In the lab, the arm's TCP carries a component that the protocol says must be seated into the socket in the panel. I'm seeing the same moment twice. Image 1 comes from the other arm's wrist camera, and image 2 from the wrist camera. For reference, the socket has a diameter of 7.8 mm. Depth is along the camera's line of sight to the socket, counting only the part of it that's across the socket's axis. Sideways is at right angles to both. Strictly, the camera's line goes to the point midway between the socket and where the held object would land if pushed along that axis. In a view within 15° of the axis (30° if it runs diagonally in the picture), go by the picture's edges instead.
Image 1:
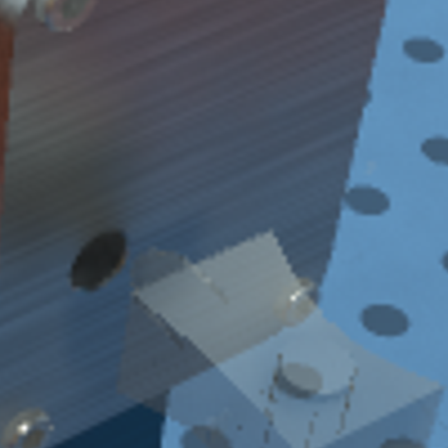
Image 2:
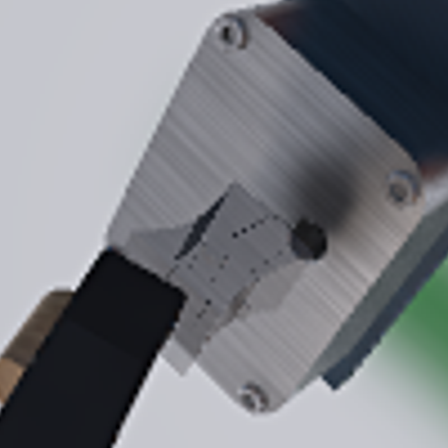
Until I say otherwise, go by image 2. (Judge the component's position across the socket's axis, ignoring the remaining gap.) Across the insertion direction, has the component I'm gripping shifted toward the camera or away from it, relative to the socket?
It has shifted away from the camera.
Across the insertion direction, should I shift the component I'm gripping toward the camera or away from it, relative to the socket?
I should shift it toward the camera.
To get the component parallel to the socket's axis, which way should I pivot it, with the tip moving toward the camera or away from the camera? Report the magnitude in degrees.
1° toward
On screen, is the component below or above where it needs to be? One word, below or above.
above
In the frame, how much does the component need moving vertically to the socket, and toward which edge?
4 mm, toward the bottom edge
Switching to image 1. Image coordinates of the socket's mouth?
(100, 261)
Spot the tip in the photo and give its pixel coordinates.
(144, 264)
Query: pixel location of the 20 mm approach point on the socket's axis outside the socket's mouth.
(217, 368)
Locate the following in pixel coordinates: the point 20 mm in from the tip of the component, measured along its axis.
(259, 375)
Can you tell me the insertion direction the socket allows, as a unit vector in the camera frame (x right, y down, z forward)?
[-0.57, -0.59, 0.58]
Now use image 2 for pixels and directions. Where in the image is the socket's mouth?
(307, 240)
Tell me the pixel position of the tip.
(283, 229)
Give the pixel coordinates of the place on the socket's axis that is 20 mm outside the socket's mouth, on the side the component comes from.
(241, 279)
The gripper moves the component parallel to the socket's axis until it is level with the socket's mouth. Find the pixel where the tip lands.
(292, 224)
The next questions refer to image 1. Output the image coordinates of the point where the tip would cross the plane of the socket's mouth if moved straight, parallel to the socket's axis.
(128, 249)
